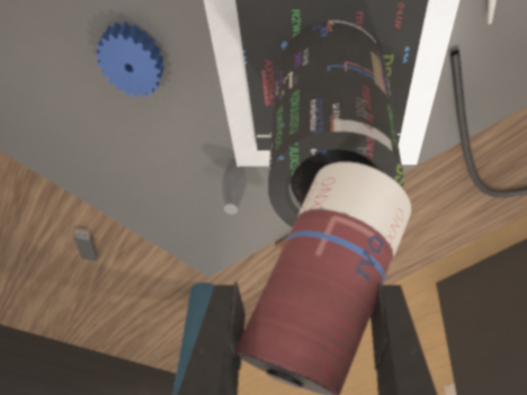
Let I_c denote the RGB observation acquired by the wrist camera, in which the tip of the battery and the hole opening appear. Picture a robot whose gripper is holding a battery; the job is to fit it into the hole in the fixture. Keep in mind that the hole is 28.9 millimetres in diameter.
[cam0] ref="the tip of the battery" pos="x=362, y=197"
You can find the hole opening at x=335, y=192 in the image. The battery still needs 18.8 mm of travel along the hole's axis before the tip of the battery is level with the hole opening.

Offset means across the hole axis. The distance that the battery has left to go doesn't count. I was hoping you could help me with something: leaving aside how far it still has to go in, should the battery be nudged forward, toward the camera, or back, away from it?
back
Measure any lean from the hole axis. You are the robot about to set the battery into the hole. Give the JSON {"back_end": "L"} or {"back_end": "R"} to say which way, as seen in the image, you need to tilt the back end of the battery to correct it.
{"back_end": "R"}
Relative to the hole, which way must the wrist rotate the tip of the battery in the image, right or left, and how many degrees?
Left, 24 degrees
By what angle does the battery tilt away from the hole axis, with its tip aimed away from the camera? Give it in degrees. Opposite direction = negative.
-11
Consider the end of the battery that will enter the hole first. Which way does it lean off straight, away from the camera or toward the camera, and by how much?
Toward the camera, 11°
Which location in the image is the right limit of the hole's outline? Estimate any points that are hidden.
x=381, y=187
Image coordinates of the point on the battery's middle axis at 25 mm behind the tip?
x=326, y=281
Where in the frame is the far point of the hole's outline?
x=338, y=224
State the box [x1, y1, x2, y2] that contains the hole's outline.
[289, 152, 381, 224]
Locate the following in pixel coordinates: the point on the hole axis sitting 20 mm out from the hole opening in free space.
x=337, y=241
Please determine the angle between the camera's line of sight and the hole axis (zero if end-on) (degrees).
43
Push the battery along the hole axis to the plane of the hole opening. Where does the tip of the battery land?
x=358, y=149
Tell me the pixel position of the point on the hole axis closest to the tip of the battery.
x=337, y=238
